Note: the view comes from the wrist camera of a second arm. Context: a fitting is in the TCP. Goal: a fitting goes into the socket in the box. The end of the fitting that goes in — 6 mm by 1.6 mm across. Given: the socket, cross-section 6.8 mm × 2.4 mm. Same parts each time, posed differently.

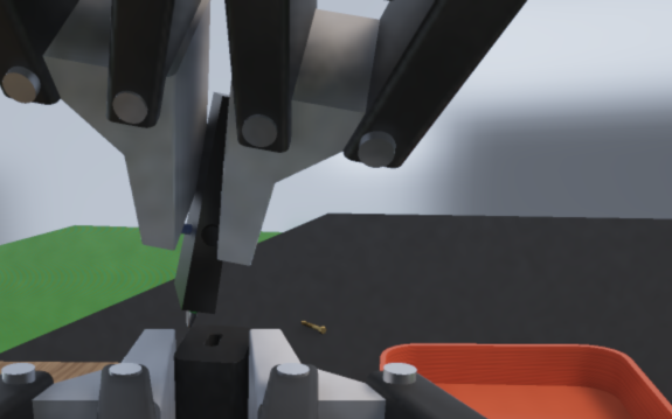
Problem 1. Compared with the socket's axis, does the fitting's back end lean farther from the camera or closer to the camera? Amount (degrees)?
closer, 2°
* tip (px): (188, 324)
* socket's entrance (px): (213, 339)

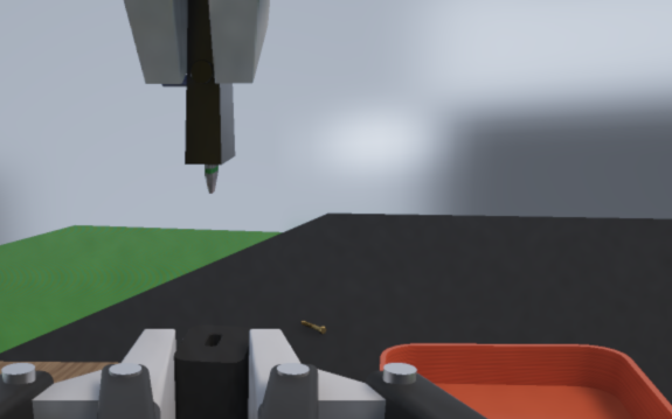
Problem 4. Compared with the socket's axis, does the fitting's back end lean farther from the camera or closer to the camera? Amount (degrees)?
0°
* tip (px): (211, 192)
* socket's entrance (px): (213, 339)

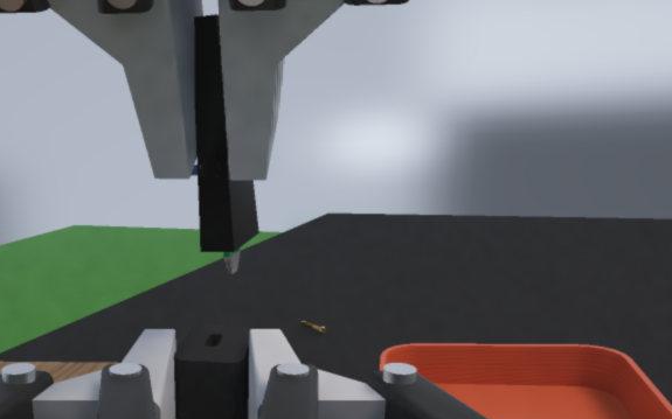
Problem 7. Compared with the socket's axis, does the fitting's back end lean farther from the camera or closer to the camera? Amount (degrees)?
farther, 1°
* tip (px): (233, 272)
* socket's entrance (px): (213, 339)

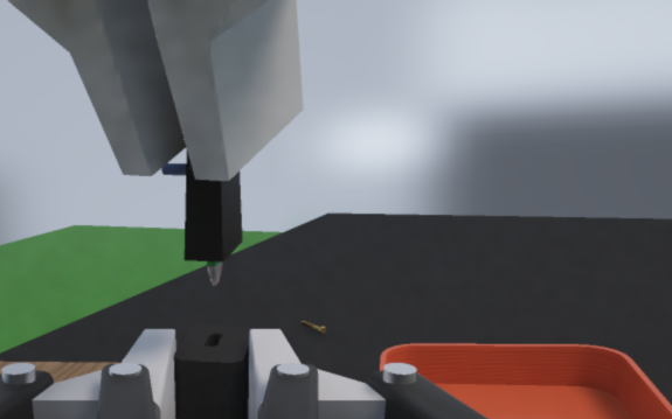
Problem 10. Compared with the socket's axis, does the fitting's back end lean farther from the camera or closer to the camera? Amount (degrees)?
0°
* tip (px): (215, 283)
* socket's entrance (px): (213, 339)

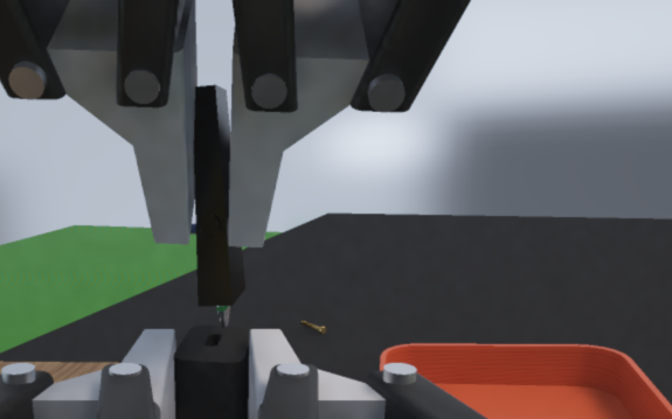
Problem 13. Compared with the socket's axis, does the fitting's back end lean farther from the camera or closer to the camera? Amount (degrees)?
farther, 5°
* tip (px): (225, 326)
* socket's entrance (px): (213, 339)

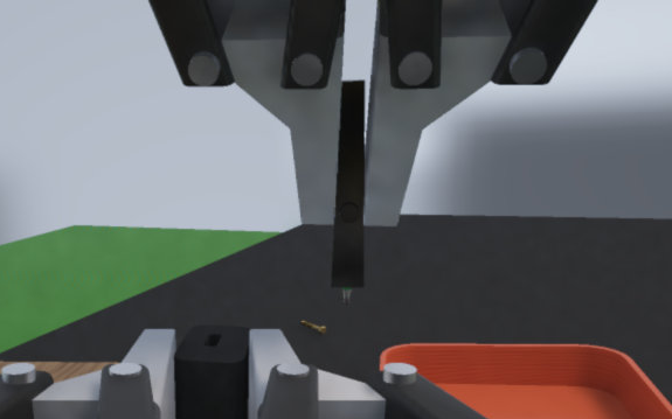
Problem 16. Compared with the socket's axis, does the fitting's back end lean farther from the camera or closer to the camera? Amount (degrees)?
closer, 1°
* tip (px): (346, 302)
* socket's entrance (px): (213, 339)

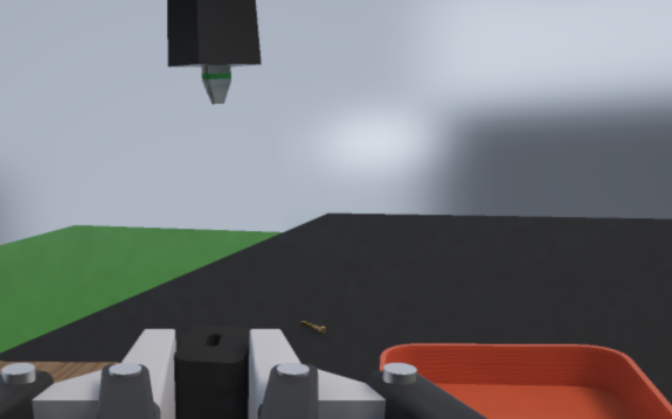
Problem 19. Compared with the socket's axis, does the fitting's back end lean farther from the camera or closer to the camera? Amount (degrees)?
farther, 1°
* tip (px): (218, 103)
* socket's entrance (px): (213, 339)

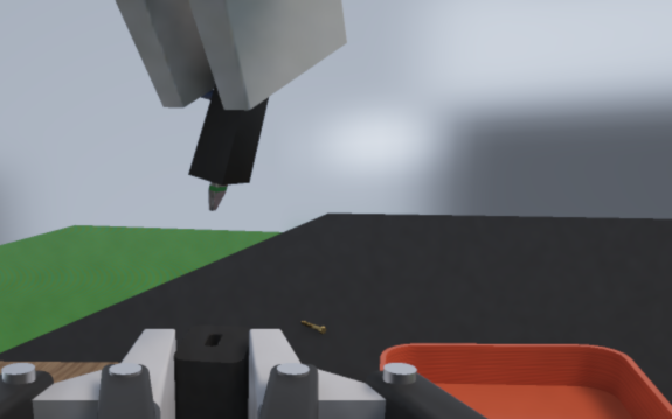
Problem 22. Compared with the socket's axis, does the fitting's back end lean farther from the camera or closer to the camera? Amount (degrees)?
0°
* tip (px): (212, 210)
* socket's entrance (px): (213, 339)
